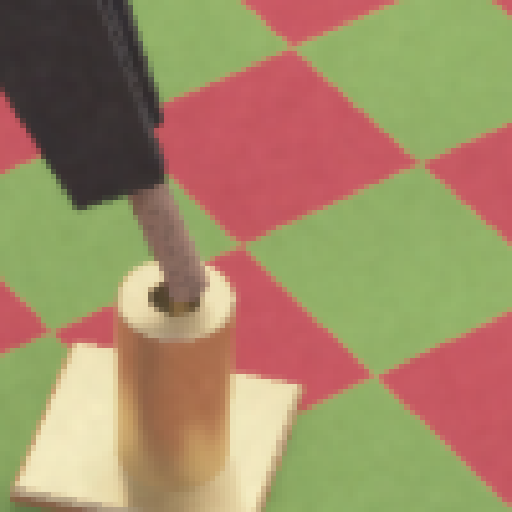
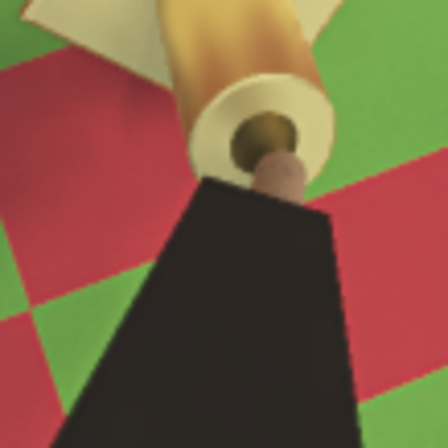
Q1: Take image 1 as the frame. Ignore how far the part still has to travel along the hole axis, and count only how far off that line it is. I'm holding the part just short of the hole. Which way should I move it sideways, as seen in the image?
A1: Left.
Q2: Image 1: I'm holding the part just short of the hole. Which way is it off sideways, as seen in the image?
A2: Right.
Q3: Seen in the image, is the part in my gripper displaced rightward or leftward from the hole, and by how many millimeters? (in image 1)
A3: Rightward, 2 mm
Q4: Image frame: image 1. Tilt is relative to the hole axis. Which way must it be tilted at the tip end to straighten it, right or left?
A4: left
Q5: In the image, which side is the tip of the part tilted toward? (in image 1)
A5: Right
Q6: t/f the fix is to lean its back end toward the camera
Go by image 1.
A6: true
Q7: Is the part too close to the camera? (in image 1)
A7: Yes.
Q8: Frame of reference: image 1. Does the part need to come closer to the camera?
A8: No.
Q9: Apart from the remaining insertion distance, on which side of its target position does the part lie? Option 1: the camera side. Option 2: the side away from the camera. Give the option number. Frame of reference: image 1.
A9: 1
